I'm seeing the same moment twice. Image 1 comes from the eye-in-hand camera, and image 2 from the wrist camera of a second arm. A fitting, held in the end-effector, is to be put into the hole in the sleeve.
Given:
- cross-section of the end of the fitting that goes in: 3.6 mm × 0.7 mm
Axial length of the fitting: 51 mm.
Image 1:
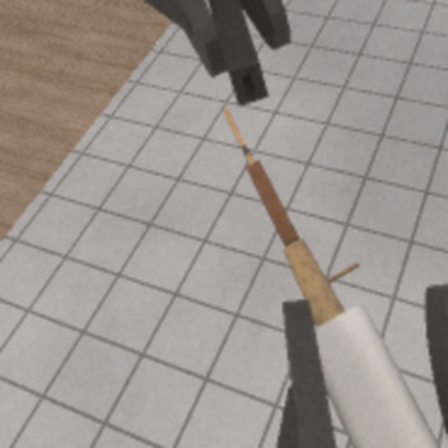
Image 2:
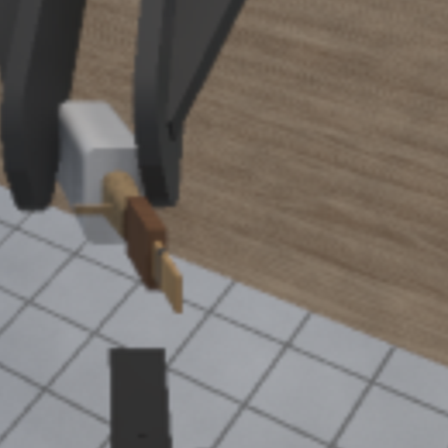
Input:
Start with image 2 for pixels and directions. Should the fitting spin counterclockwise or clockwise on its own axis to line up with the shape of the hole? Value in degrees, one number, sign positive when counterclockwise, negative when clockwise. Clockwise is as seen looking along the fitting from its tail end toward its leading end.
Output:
-4
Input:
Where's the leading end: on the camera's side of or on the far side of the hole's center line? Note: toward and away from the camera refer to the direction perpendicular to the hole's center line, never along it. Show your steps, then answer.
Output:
Image 2: leading end at [179, 295], hole at [137, 379]
Image 1: leading end at [227, 114], hole at [249, 85]
Let g be the gap along the axis, d the offset away from image 2's camera, and s the offset to the right in image 2
s ≈ 4.0 mm
In image 2 it looks 7.0 mm out along the axis: 0.69 g - 0.72 d + 0.02 s = 7.0
In image 1 it looks 2.7 mm out along the axis: 0.69 g + 0.72 d - 0.04 s = 2.7
Solving: g = 7.1 mm, d = -2.8 mm
Answer: camera's side
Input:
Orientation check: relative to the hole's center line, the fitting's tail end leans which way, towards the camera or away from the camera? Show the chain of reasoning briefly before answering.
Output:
Leading end at [179, 295]
50 mm back along its center line: [85, 144]
If it were straight, that would be at [154, 23]
The difference has a component of 104.7 px away from the camera
At about 6.81 px/mm, that's 104.7 / 6.81 = 15.4 mm
Its tail end leans asin(15.4 / 50) = 18° that way, so its leading end points towards the camera
Answer: away
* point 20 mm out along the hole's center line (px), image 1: [284, 200]
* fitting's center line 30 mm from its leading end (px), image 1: [344, 347]
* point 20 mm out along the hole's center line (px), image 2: [131, 228]
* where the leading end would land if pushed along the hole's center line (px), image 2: [184, 353]
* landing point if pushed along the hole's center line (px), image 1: [217, 77]
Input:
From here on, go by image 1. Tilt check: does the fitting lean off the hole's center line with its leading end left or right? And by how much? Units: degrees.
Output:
left, 11°
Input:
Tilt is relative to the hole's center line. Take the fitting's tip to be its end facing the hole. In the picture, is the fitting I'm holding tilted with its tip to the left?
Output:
Yes
